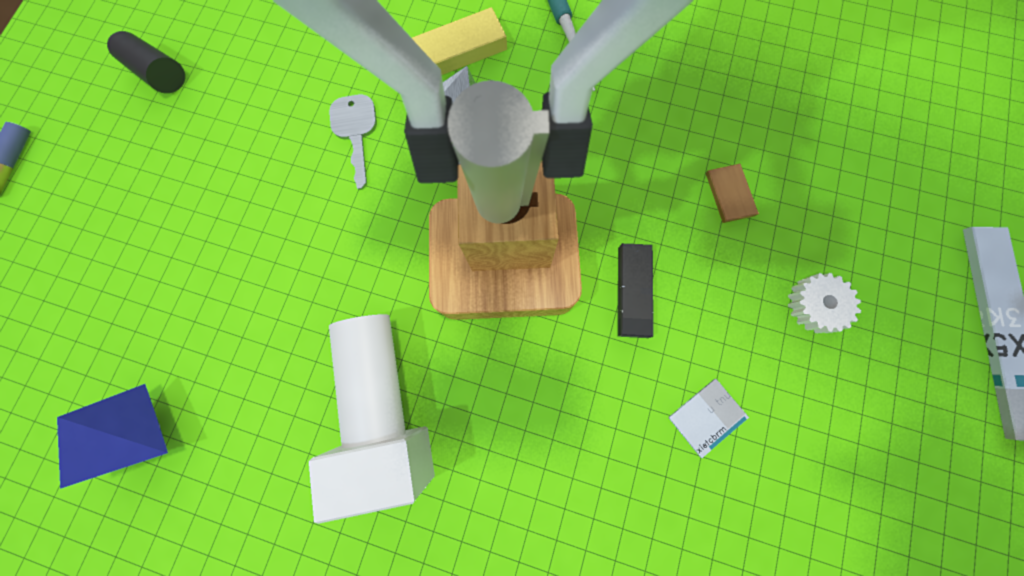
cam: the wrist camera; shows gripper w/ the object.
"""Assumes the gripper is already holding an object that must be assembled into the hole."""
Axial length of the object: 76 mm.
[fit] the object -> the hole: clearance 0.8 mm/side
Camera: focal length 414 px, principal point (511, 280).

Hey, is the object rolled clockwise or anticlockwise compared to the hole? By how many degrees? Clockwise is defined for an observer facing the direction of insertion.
0°
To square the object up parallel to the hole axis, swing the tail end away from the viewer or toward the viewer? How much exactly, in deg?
Away, 12°
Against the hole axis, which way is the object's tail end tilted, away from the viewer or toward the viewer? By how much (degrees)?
Toward, 12°
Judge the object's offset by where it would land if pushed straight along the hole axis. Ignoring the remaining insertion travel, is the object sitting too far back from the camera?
No.
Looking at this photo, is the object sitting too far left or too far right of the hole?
It's sitting too far left.
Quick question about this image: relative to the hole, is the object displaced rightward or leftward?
It's displaced leftward.
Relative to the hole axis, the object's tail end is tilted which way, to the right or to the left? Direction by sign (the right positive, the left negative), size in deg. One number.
1
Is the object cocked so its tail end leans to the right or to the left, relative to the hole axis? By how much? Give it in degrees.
Right, 1°
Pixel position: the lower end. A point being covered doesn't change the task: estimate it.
(498, 200)
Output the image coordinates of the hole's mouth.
(506, 200)
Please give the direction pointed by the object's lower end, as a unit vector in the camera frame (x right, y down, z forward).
[-0.02, 0.01, 1.00]
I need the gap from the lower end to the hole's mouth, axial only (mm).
3.1 mm
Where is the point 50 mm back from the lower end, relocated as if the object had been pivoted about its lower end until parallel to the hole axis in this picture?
(487, 126)
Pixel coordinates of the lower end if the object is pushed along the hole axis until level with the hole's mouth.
(498, 204)
